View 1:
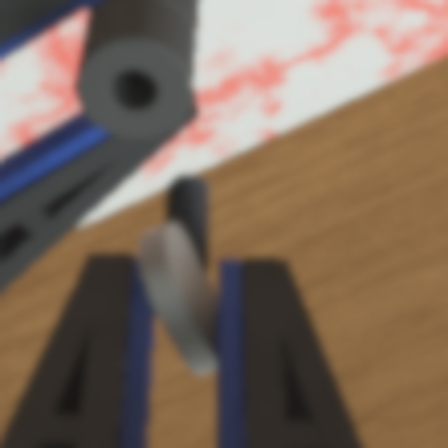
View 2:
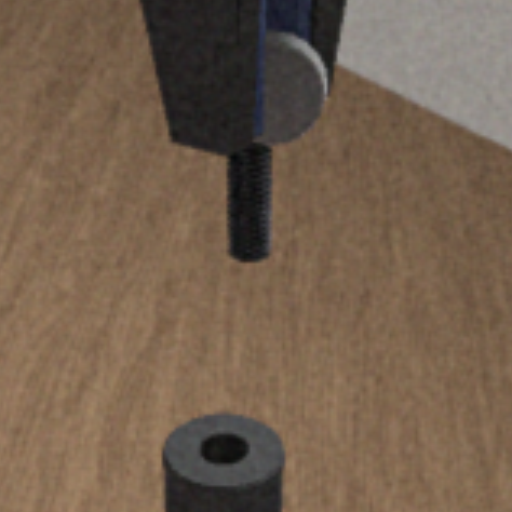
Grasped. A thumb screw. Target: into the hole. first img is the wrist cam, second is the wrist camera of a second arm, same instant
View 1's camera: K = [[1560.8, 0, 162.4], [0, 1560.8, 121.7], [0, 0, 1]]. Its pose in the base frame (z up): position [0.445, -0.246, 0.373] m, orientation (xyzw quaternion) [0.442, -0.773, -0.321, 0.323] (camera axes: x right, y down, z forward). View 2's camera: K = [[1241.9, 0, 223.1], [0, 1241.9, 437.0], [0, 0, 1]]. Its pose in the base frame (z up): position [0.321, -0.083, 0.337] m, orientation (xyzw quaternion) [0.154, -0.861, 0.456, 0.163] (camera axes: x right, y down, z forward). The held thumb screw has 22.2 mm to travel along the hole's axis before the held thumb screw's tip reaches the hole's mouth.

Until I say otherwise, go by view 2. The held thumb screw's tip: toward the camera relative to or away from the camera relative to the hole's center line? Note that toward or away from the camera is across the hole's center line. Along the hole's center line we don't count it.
Away
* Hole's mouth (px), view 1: (133, 90)
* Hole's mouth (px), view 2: (223, 448)
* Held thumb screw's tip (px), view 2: (249, 253)
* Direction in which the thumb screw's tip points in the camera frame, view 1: [0.03, -0.53, 0.85]
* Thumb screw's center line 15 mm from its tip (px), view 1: (185, 274)
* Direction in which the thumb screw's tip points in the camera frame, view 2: [0.01, 0.81, 0.59]
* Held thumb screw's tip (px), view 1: (188, 190)
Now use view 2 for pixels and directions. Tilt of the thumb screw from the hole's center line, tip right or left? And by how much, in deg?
0.7 degrees right
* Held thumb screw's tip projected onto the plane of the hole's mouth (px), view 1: (196, 81)
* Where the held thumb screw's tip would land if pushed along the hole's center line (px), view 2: (247, 411)
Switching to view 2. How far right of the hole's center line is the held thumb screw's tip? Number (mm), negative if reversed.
3
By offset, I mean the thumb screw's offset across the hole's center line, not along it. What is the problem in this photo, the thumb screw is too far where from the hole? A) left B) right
B
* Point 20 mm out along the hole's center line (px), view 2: (223, 305)
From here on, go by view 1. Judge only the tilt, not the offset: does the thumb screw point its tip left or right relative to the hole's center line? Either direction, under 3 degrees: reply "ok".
ok
